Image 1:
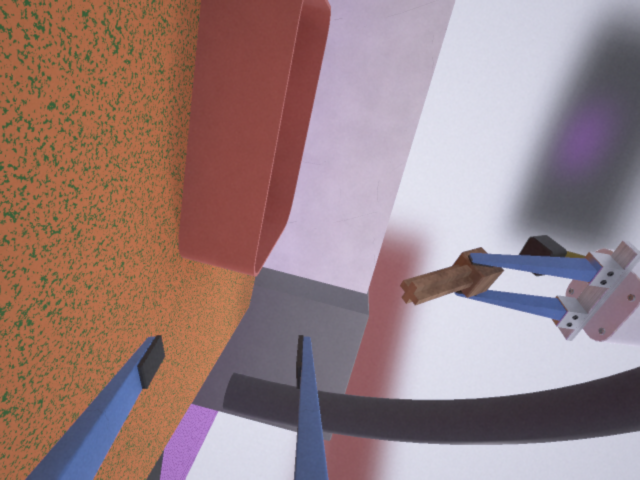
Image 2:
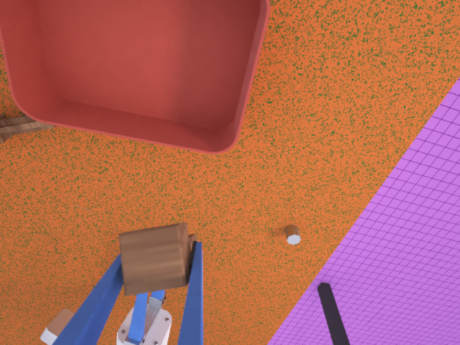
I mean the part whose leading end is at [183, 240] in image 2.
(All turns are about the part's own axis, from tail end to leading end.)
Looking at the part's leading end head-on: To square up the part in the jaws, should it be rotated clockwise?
no

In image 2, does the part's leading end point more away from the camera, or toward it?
away

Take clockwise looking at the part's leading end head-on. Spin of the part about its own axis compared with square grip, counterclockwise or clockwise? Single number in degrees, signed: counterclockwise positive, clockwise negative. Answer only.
-9

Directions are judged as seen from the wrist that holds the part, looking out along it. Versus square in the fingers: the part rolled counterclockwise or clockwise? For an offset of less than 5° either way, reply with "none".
counterclockwise

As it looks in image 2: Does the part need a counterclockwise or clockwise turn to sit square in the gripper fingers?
clockwise
